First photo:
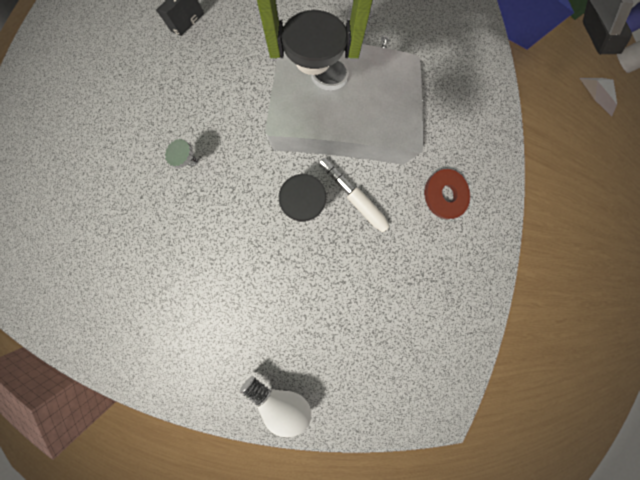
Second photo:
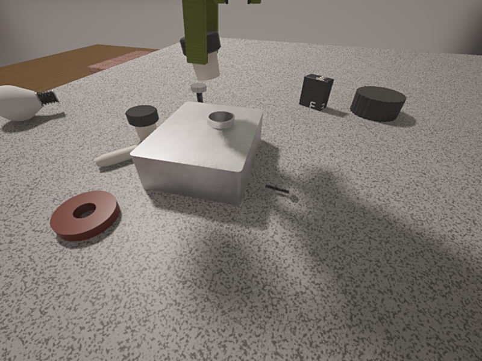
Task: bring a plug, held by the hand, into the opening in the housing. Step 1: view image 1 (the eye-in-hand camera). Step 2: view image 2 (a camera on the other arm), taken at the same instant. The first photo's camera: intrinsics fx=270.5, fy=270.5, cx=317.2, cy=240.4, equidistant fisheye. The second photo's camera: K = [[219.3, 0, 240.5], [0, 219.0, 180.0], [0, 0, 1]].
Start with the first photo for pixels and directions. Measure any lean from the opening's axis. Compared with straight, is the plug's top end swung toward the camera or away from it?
The top end is swung toward the camera.

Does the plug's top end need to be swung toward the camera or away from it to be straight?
The top end needs to be swung away from the camera.

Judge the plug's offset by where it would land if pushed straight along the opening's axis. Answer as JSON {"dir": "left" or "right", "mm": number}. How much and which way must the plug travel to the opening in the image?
{"dir": "right", "mm": 10.2}

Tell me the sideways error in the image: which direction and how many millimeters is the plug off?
Left, 10.2 mm

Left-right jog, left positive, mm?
-10.2 mm

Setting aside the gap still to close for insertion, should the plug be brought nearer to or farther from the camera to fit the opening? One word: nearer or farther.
farther

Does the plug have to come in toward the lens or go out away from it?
out

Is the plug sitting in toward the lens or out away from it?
in
